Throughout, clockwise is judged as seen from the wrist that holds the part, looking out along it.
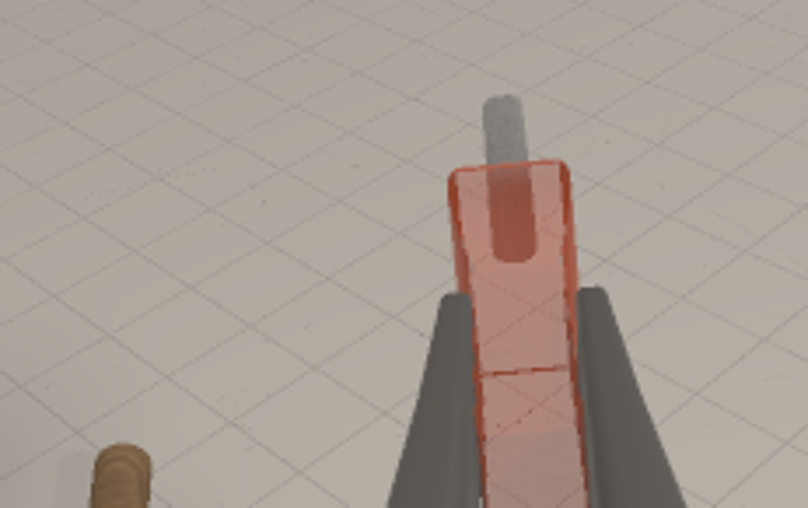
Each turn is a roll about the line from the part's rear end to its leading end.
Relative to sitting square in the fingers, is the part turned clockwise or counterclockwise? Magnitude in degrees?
counterclockwise, 2 deg
